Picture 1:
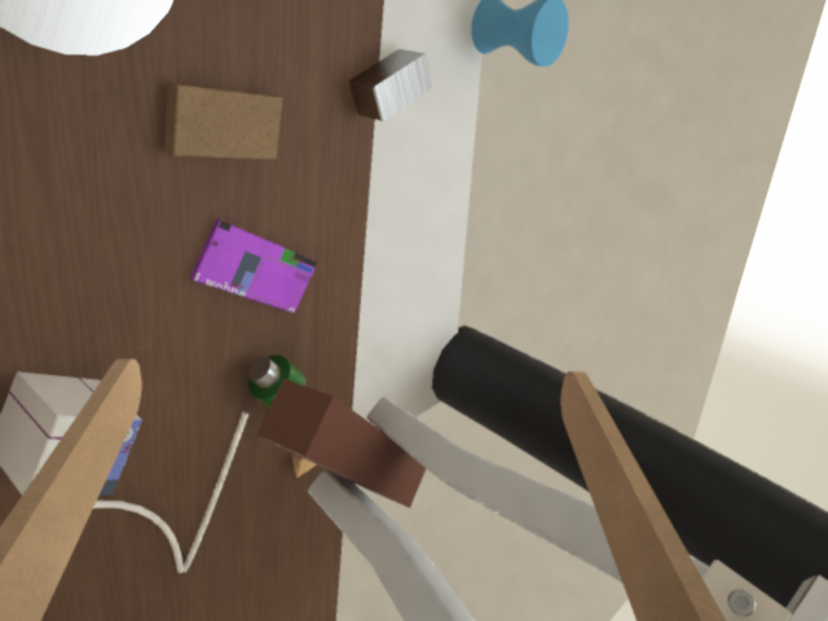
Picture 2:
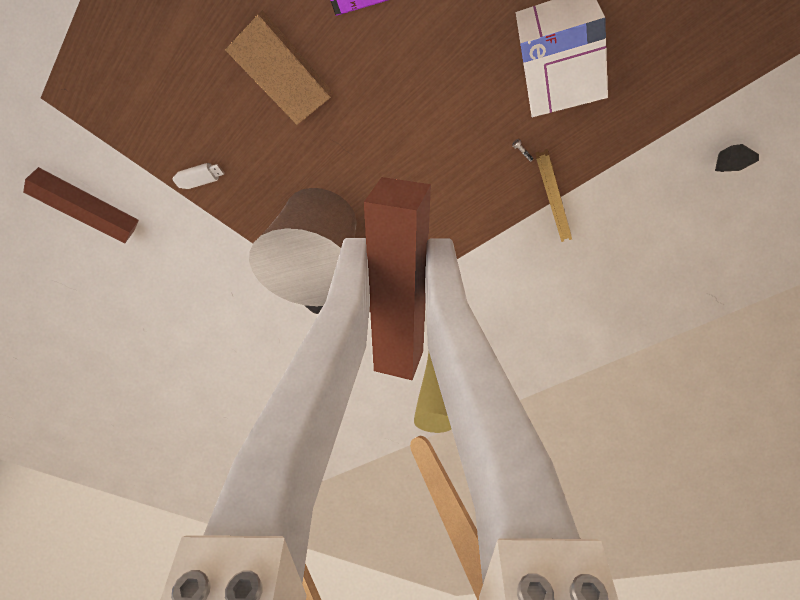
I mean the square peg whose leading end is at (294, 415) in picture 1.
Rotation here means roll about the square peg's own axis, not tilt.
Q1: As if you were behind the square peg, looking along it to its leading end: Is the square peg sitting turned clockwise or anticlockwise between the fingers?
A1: Clockwise
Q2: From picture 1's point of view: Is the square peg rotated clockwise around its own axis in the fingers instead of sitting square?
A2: No
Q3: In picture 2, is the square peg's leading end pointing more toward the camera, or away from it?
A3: Away
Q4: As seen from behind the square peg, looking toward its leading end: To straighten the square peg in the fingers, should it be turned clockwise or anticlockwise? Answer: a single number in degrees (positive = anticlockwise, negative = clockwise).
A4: +17
